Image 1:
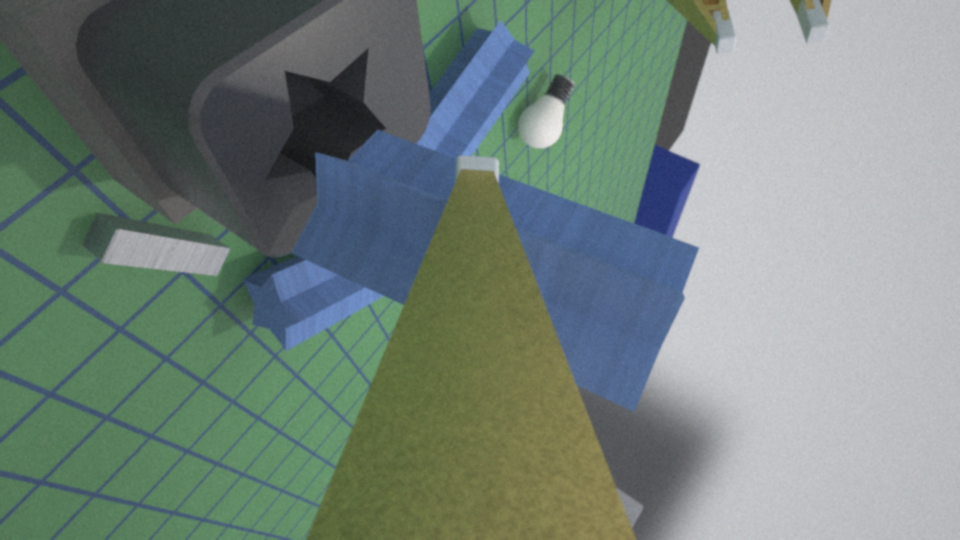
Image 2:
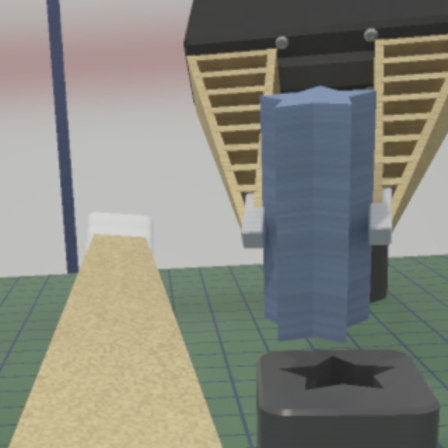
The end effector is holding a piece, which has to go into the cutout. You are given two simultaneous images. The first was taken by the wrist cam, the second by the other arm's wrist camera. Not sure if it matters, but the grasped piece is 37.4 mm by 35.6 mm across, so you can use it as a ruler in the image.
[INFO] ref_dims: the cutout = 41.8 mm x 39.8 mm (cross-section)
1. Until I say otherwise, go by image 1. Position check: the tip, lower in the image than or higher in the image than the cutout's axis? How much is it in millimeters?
lower, 14.3 mm
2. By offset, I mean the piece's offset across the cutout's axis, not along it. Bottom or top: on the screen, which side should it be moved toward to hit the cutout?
top
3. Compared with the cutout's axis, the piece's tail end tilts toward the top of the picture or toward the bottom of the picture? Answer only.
up
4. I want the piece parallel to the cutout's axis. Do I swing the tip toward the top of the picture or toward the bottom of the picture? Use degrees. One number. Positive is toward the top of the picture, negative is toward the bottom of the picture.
7
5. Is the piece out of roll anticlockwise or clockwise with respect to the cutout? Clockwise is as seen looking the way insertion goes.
clockwise
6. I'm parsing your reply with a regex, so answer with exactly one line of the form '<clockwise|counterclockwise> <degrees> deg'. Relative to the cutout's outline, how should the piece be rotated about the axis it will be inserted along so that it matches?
counterclockwise 8 deg
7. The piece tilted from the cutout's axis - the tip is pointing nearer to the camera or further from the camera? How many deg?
nearer, 5°
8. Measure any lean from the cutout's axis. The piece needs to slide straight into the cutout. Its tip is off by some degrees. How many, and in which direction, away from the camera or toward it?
5 degrees, toward the camera.
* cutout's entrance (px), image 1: (330, 128)
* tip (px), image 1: (344, 202)
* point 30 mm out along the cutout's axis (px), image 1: (422, 177)
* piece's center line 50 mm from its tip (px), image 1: (530, 280)
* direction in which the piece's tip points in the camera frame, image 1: [-0.89, -0.37, 0.28]
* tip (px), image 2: (314, 324)
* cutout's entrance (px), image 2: (338, 373)
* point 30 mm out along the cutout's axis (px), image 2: (340, 289)
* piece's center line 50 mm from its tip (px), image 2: (315, 187)
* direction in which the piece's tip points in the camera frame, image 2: [0.09, 0.89, 0.44]
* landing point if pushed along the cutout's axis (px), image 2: (314, 363)
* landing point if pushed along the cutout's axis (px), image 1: (303, 177)
